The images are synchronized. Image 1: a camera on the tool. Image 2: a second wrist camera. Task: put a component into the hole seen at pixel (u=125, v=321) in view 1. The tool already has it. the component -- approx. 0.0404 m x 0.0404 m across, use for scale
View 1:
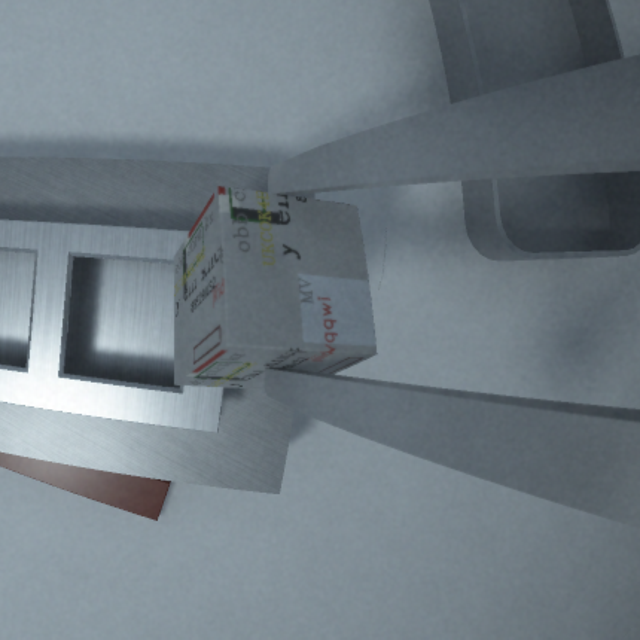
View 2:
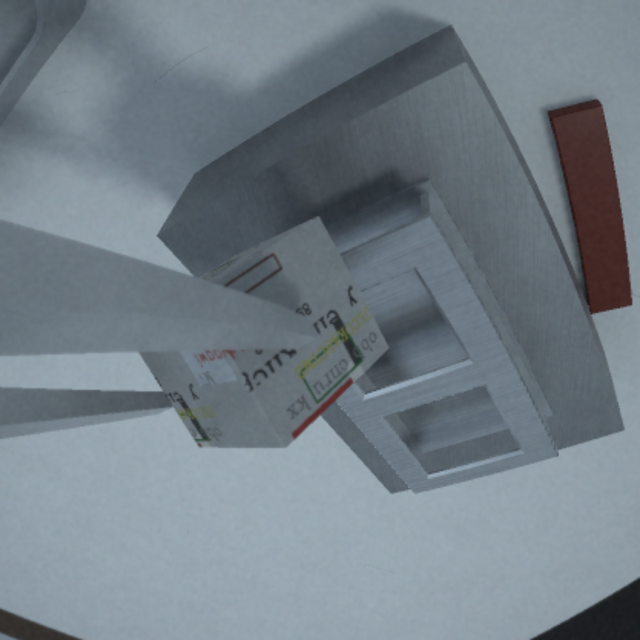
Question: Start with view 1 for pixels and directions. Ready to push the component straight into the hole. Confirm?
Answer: Not yet. Tilt the component's tail end 19.8 degrees left and 20.9 degrees toward the bottom of the picture, pivoting on its leading end. Roll it 3.9 degrees clockwise, as seen from its tail end. Move the component 38.2 mm left and 1.1 mm toward the bottom of the picture. Then guide it straight in.
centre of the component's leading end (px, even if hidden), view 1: (236, 323)
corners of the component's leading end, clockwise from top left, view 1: (174, 259), (288, 270), (295, 388), (175, 383)
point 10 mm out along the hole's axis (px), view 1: (120, 323)
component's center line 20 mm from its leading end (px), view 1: (261, 302)
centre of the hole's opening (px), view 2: (387, 340)
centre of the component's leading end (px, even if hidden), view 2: (308, 297)
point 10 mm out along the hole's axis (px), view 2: (385, 361)
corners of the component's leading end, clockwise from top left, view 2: (237, 255), (319, 217), (388, 345), (298, 362)
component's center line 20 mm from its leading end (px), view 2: (263, 332)
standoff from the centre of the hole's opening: 16.6 mm
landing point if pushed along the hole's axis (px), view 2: (315, 264)
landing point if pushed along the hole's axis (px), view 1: (235, 320)
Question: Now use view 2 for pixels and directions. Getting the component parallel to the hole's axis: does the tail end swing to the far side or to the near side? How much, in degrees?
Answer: 0.8 degrees to the far side
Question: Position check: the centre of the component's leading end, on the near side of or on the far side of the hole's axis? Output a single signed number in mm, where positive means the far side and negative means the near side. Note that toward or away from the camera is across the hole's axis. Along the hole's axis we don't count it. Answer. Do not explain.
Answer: -27.6
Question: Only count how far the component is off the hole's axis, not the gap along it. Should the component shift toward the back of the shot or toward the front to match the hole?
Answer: Toward the back
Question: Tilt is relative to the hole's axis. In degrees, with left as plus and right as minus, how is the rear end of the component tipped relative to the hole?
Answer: +29.5°
